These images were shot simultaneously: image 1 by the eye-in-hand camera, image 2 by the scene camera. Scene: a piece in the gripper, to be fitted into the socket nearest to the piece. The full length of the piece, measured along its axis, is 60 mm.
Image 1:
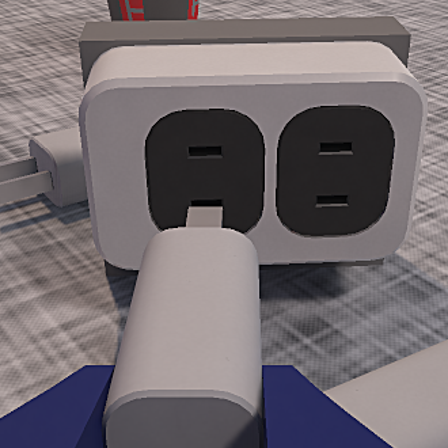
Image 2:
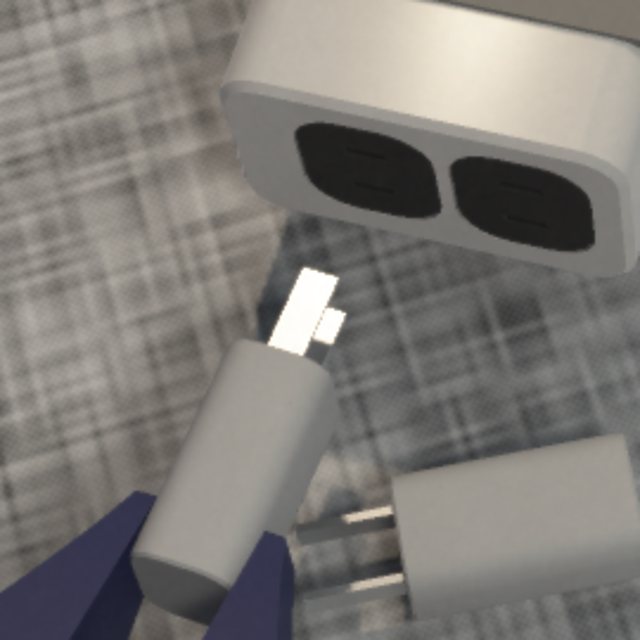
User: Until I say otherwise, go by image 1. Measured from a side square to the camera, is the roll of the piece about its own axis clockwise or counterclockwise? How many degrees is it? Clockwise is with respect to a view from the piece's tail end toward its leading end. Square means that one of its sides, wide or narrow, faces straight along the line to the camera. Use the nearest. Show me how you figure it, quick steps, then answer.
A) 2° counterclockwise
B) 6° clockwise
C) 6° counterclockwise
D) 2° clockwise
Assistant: Across its leading end, its midline runs from [190, 240] to [223, 240]
Square to the camera, that would run from [190, 238] to [222, 241]
So it's rolled about 6° counterclockwise
Answer: C
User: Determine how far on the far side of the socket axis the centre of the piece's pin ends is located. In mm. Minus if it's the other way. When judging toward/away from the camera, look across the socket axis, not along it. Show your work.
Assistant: Image 1: leading end at [206, 240], socket at [205, 179]
Image 2: leading end at [325, 291], socket at [368, 172]
Let g be the gap along the axis, d the offset away from image 1's camera, and s the offset to the right in image 1
s ≈ -0.8 mm
In image 1 it looks 11.5 mm out along the axis: 0.44 g + 0.9 d = 11.5
In image 2 it looks 21.7 mm out along the axis: 0.91 g + 0.4 d - 0.12 s = 21.7
Solving: g = 23.1 mm, d = 1.5 mm
Answer: 1.5
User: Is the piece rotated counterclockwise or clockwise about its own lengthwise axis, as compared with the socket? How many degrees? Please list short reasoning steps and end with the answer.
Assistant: Across its leading end, its midline runs from [190, 240] to [223, 240]
Matched to the socket, that would run from [190, 240] to [223, 240]
So it's rolled about 0°
Answer: 0°
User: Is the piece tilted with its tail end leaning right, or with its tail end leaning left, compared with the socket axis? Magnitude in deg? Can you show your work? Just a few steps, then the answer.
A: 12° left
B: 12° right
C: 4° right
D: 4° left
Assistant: Leading end at [206, 240]
50 mm back along its center line: [189, 416]
If it were straight, that would be at [219, 429]
The difference has a component of 28.9 px left
At about 7.54 px/mm, that's 28.9 / 7.54 = 3.8 mm
Its tail end leans asin(3.8 / 50) = 4° that way, so its leading end points right
Answer: D
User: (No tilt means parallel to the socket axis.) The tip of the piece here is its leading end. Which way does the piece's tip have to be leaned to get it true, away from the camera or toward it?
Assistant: Toward
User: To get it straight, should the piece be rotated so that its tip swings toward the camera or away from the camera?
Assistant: Toward the camera
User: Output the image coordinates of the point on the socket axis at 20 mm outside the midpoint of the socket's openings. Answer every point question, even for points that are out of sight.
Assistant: [209, 224]
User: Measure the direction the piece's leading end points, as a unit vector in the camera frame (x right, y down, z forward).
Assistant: [0.00, -0.49, 0.87]
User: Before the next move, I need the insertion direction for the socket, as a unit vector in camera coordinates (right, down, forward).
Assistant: [-0.08, -0.53, 0.84]
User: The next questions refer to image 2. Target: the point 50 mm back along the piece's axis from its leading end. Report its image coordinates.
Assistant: [210, 543]
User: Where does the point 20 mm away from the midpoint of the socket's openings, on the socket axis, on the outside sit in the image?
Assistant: [334, 271]
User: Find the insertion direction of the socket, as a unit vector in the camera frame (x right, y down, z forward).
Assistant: [0.25, -0.85, 0.47]
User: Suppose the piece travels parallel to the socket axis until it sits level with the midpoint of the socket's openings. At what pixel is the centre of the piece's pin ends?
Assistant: [365, 175]
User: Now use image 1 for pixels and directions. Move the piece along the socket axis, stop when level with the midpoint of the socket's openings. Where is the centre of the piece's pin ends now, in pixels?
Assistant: [202, 185]
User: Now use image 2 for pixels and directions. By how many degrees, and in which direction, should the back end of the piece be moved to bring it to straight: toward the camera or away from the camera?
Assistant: 2°, away from the camera
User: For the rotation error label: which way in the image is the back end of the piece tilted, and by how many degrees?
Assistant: Left, 5°
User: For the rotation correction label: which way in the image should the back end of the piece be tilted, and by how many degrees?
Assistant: Right, 5°
